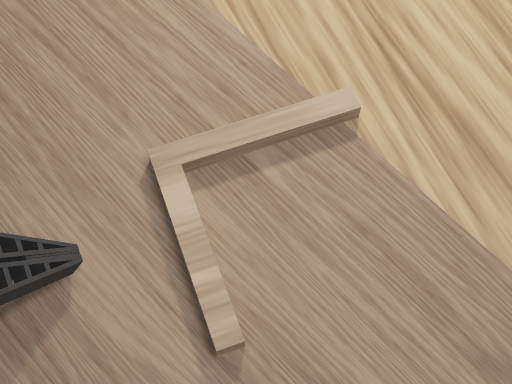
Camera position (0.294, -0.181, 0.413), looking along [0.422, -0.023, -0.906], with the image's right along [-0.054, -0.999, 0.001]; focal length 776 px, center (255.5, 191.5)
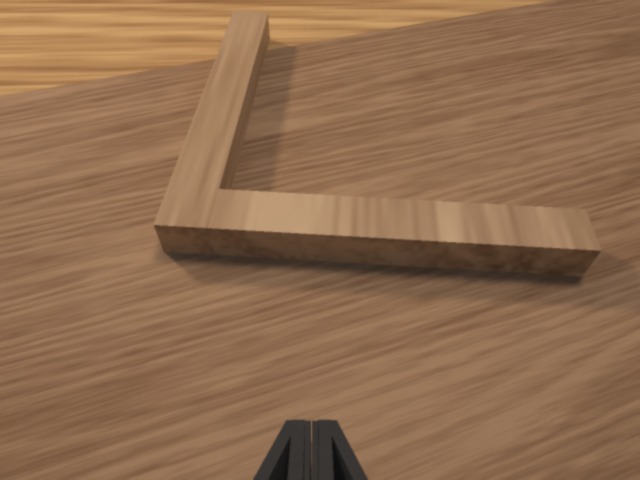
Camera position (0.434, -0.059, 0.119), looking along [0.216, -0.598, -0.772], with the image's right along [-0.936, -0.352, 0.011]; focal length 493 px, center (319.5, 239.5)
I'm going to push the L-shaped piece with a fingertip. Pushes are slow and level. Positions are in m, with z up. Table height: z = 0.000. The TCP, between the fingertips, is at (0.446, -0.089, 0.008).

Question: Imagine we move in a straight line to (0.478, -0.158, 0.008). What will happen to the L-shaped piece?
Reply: It slides along with almost no turn.

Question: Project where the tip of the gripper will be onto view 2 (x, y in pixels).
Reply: (296, 199)

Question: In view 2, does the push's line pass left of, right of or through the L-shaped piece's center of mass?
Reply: Through it

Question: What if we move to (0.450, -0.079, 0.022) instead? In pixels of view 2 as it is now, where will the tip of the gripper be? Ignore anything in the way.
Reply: (274, 473)

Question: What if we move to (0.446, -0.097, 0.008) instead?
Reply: (323, 414)
